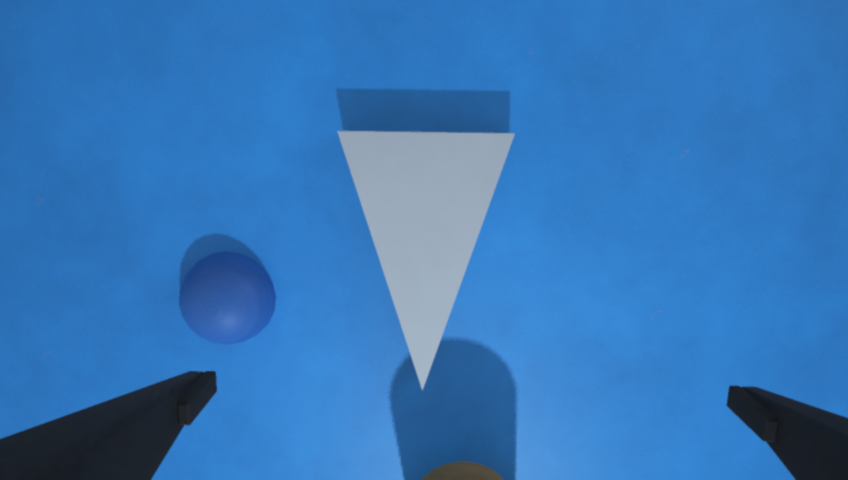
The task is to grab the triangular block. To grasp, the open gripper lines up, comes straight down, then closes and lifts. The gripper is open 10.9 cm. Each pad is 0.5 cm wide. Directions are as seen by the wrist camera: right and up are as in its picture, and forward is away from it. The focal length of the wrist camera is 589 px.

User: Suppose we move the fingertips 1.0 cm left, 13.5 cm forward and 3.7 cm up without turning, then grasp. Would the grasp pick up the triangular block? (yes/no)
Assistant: no

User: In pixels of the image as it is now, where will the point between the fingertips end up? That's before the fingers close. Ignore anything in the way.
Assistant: (424, 228)

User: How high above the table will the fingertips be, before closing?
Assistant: 2.3 cm
